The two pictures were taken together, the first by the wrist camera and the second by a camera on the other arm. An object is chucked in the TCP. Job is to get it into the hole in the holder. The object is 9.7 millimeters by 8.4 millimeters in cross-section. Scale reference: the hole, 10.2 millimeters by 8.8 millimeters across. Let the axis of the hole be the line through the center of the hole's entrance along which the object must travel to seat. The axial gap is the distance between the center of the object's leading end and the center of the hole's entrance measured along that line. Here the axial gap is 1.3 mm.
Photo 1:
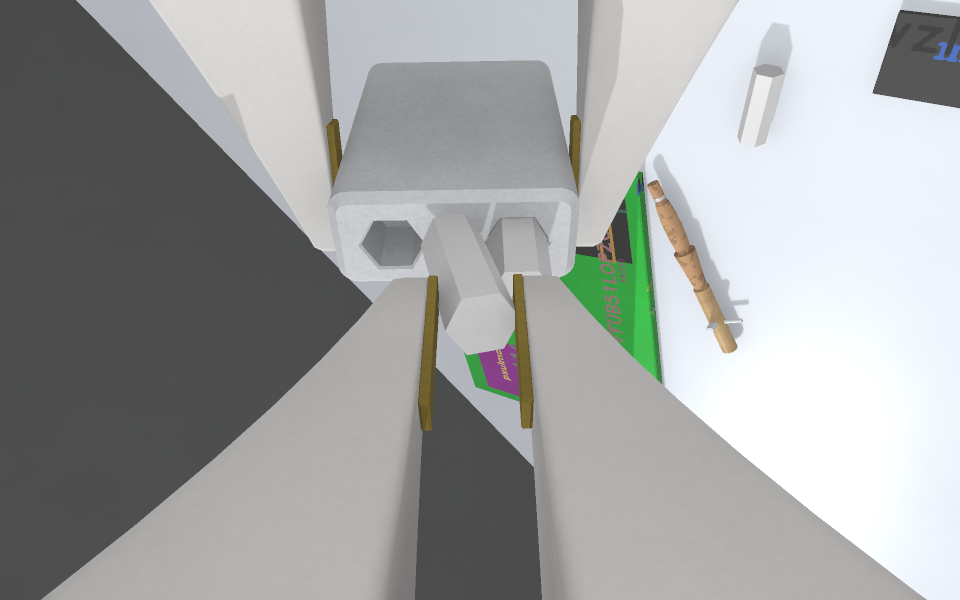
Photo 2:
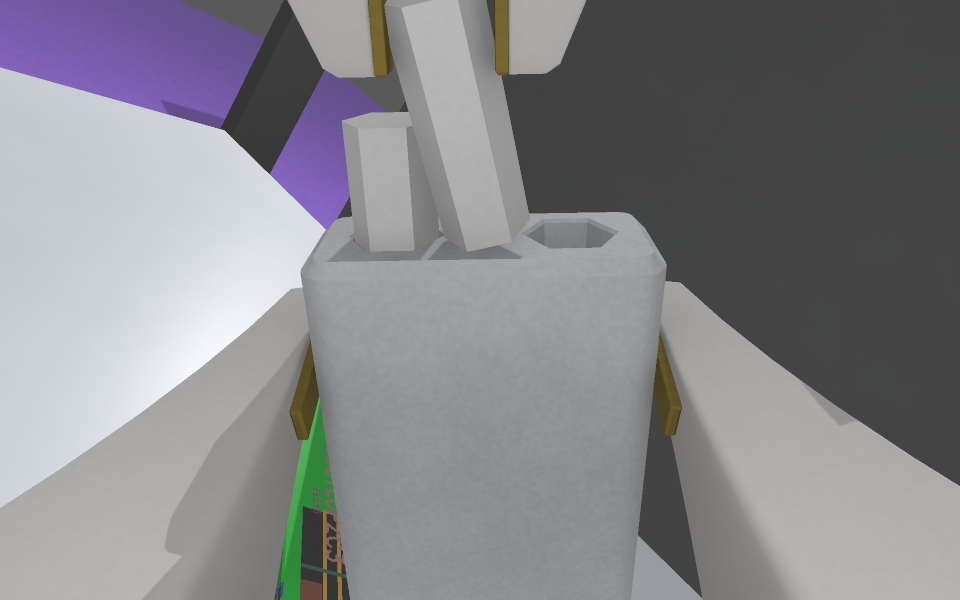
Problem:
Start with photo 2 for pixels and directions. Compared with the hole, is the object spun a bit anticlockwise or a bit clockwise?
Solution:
anticlockwise
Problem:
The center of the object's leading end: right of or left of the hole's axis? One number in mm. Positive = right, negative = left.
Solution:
-9.3
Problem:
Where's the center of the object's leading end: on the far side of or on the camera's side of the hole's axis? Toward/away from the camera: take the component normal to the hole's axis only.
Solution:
Camera's side
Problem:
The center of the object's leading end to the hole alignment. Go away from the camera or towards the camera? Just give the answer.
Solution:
Away
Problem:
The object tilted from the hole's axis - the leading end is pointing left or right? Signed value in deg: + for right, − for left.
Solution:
10.5
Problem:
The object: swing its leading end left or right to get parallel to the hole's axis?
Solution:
Left
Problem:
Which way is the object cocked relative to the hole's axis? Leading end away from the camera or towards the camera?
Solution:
Away
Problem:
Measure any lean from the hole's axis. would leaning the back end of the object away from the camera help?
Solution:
yes
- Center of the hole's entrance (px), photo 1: (392, 245)
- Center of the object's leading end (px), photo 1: (451, 240)
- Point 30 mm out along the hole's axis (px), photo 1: (371, 383)
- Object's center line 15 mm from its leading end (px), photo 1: (468, 286)
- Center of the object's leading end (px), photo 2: (487, 228)
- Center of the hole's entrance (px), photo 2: (570, 232)
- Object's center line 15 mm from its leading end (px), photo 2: (455, 97)
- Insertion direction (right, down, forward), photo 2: [0.02, 0.90, 0.44]
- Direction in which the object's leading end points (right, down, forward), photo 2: [0.21, 0.80, 0.56]
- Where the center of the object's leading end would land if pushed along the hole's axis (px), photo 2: (487, 238)
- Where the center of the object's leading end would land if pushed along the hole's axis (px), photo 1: (451, 235)
